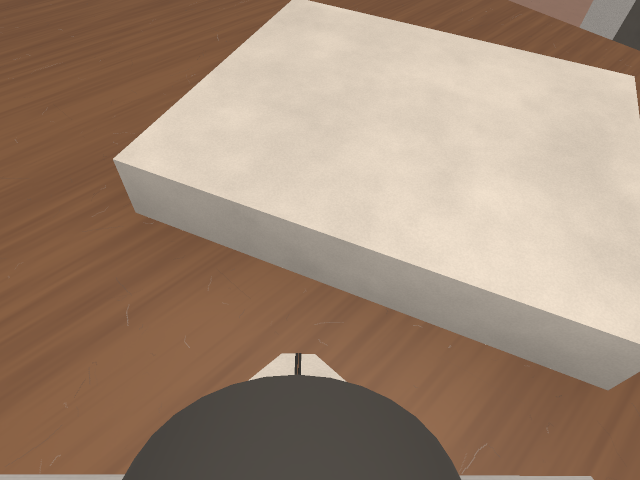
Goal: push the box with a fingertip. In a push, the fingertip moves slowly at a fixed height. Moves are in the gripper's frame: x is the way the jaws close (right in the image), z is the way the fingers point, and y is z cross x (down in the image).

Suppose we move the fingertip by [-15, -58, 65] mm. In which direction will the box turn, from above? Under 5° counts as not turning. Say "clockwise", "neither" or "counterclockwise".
clockwise

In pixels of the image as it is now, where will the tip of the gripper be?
[270, 183]

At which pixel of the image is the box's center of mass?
[407, 138]
